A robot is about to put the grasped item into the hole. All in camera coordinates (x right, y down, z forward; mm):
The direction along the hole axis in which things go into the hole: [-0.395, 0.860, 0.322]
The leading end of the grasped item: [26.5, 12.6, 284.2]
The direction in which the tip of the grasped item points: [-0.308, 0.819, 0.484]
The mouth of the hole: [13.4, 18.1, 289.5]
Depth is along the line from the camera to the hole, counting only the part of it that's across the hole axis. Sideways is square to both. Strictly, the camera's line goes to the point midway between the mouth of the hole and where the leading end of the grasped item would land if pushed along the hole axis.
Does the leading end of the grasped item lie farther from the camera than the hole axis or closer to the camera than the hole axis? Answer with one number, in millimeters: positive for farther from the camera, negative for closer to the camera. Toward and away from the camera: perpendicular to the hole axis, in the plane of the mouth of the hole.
-1

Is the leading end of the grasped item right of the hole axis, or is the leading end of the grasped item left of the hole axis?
right

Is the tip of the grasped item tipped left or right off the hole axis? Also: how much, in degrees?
3° right

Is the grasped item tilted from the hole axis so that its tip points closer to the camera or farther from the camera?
farther
